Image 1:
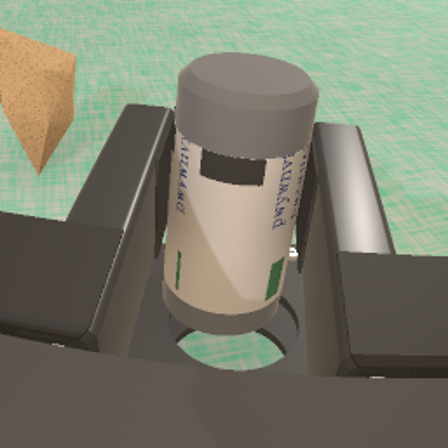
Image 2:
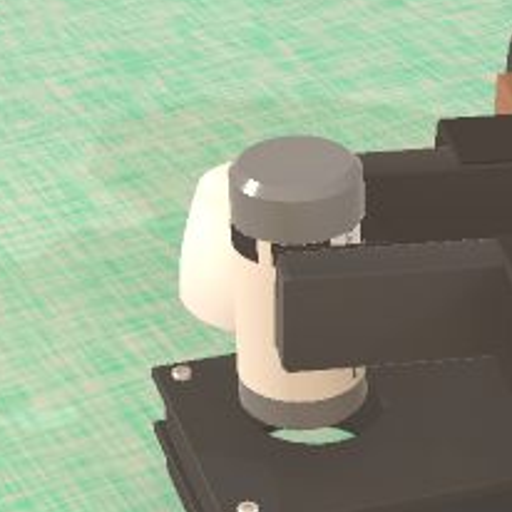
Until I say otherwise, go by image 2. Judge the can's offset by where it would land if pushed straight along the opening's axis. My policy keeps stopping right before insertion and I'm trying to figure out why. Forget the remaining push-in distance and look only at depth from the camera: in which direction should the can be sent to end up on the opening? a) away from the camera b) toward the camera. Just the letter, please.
a
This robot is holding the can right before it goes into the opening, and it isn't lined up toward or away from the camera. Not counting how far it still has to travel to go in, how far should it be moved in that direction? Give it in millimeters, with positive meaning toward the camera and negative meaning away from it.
-4 mm
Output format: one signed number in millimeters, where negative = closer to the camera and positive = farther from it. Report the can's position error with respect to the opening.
-4
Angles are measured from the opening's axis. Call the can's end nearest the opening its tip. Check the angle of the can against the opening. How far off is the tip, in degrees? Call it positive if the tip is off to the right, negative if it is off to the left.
+2°
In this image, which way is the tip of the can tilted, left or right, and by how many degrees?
Right, 2 degrees
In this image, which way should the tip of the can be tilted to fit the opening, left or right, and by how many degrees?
Left, 2 degrees
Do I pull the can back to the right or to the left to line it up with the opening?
right
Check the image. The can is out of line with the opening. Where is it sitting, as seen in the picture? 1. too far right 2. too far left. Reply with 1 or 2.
2
